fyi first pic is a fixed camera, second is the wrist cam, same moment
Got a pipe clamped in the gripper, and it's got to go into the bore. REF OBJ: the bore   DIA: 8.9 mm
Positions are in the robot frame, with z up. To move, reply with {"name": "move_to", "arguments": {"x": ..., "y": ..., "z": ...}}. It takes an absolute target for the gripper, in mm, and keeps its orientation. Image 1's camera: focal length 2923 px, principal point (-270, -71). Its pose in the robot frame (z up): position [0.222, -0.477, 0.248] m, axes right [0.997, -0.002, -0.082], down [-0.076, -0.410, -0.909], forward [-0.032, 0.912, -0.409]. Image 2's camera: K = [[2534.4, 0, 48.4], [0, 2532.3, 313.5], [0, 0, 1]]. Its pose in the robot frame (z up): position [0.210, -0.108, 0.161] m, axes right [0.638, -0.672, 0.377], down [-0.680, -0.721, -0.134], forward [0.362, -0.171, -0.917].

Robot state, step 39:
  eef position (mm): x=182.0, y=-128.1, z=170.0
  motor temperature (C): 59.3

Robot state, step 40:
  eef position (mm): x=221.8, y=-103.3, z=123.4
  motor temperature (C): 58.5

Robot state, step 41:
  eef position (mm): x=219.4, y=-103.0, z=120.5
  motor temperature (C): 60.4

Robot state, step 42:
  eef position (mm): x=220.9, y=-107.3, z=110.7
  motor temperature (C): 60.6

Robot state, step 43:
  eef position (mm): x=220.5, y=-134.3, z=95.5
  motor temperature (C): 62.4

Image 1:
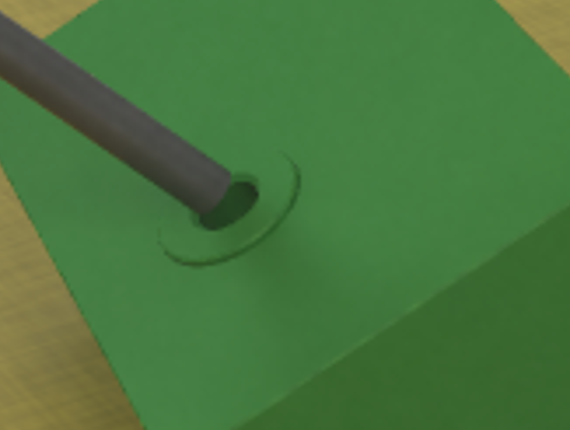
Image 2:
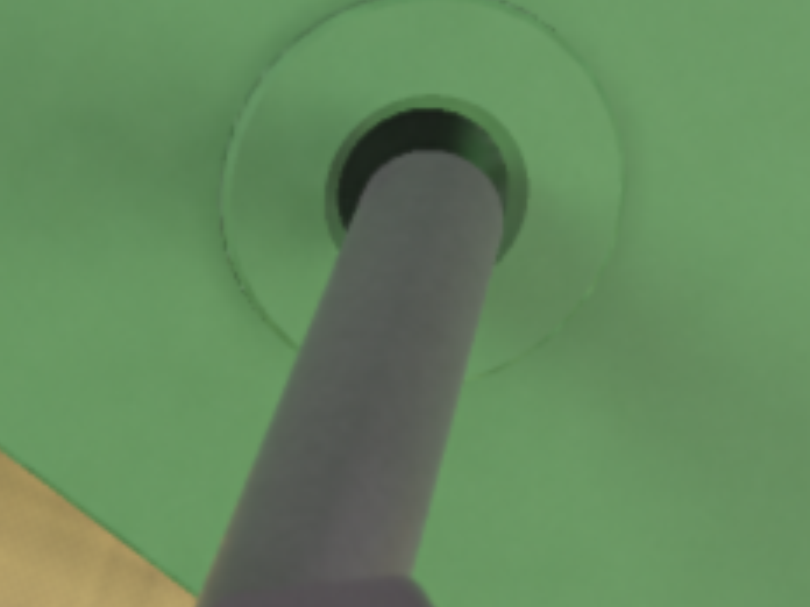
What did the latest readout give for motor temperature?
62.4 C
